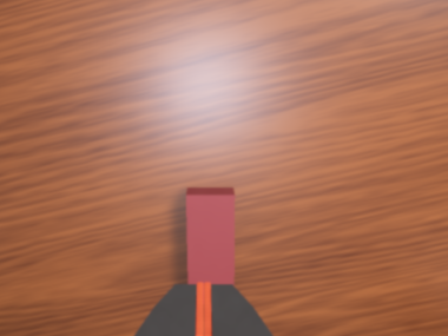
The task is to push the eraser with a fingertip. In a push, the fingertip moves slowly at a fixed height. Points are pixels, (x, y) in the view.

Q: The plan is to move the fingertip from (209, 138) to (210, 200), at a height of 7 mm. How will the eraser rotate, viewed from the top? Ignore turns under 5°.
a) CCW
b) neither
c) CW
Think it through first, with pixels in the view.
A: In the view, it goes mostly down.
The center of mass is at (210, 246).
The push's line passes through the center of mass.
Pushing down, through the center of mass, slides it with almost no turn.
Answer: b
